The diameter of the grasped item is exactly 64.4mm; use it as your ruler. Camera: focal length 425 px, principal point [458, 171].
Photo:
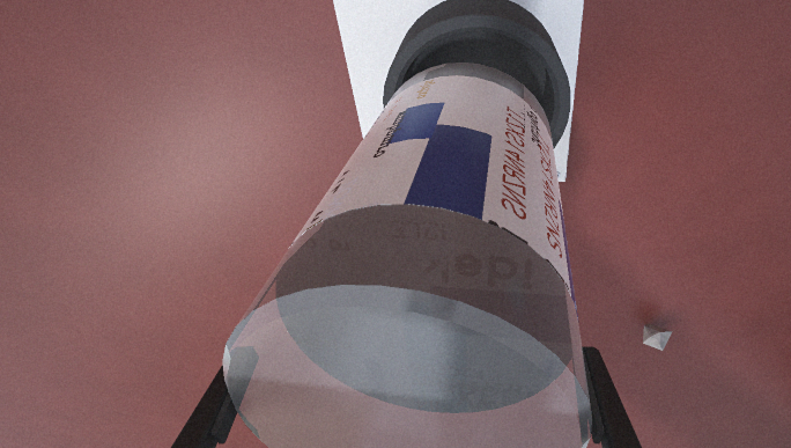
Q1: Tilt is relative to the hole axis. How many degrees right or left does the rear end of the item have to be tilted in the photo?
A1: 5° right.

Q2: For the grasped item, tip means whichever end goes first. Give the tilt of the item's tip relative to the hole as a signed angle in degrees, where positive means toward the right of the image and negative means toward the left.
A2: +5°

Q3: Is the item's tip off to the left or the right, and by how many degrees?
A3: The right, 5°

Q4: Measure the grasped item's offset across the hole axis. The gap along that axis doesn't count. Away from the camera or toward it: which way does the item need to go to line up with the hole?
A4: toward

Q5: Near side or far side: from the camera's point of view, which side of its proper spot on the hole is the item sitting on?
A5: Far side

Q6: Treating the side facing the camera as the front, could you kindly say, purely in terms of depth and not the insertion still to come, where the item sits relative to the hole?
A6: Behind it

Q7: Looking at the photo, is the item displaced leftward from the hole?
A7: Yes

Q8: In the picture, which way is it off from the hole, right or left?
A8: left

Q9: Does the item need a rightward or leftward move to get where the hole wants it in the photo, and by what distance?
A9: Rightward, 4.0 mm

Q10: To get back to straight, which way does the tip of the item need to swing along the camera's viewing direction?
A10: Toward the camera

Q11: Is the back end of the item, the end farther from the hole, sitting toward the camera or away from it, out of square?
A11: Toward the camera

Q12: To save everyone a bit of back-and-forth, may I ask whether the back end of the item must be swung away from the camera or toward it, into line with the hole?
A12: Away
